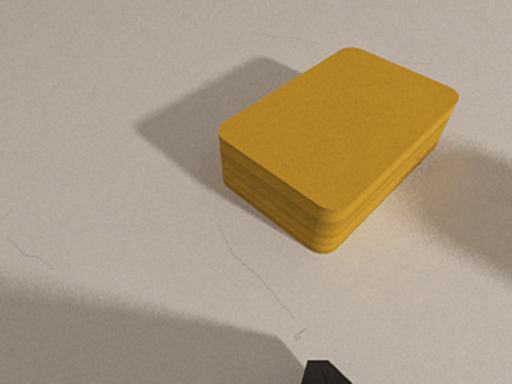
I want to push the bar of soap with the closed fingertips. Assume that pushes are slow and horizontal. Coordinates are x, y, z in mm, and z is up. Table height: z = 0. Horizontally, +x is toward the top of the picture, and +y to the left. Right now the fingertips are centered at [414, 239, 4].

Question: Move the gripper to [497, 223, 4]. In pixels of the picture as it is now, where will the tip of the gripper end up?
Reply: [334, 164]

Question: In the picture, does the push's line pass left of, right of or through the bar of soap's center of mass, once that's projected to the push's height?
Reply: Through it

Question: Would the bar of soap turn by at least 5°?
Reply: No.

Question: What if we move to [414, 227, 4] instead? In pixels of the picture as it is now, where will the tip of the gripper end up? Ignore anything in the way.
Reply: [359, 370]

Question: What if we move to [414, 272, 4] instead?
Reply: [200, 370]

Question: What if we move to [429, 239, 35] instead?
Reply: [325, 270]
